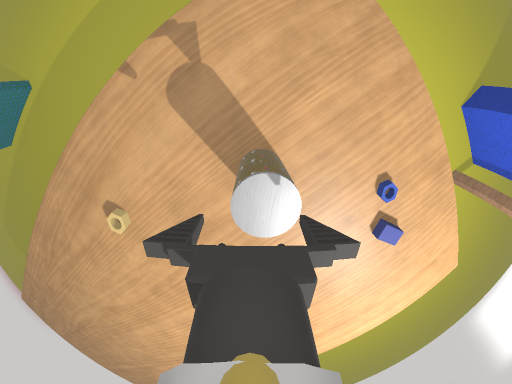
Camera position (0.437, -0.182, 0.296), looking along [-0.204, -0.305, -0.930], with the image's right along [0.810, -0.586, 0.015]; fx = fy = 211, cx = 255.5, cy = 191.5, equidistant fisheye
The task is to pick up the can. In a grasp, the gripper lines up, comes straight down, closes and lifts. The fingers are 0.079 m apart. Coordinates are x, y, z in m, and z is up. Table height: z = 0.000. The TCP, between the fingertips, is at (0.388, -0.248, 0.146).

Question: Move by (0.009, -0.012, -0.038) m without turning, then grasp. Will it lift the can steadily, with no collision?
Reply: Yes.

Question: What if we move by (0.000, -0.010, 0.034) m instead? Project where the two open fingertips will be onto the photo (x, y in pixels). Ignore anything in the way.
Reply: (203, 251) and (315, 251)

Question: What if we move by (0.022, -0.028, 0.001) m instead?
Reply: (245, 229) and (336, 227)

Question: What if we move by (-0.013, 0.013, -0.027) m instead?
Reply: (191, 201) and (275, 202)

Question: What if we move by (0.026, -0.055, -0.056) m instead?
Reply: (264, 217) and (332, 216)
